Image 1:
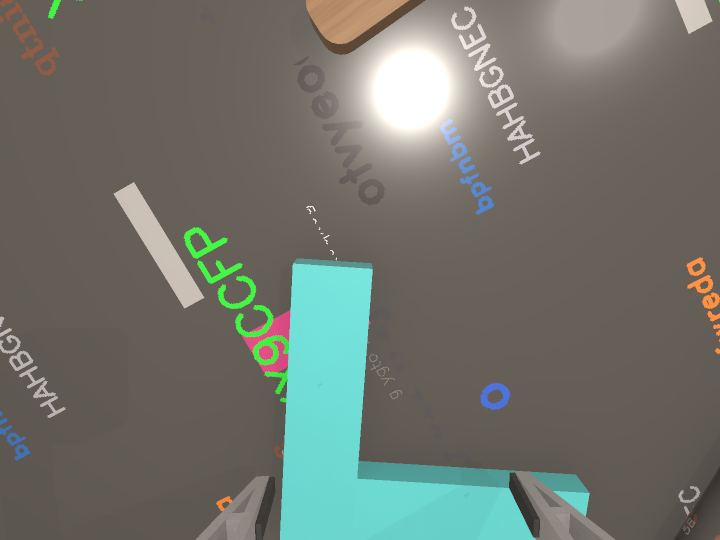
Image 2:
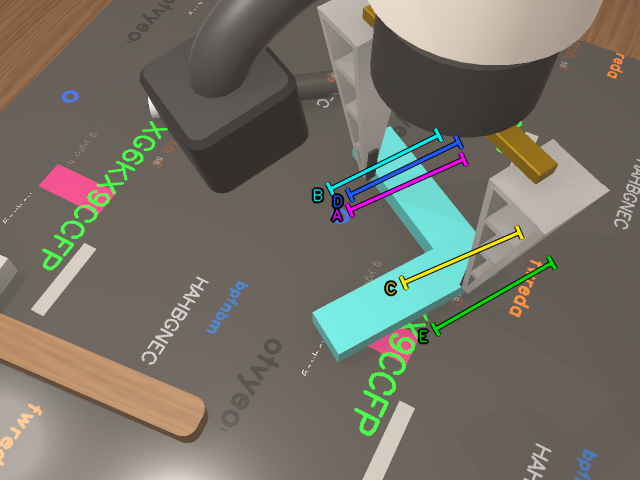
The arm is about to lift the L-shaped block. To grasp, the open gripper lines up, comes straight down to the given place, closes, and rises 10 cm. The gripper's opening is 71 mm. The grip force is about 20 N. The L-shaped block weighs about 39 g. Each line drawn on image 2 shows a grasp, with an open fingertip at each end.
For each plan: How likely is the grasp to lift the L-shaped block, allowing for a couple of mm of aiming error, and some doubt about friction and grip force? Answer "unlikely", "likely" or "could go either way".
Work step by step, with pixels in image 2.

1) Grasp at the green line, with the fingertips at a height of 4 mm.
Open fingertips: (435, 329) and (551, 262)
Way in: clear.
Between the pads: nothing. They close 7 mm to the side of it.
Answer: unlikely
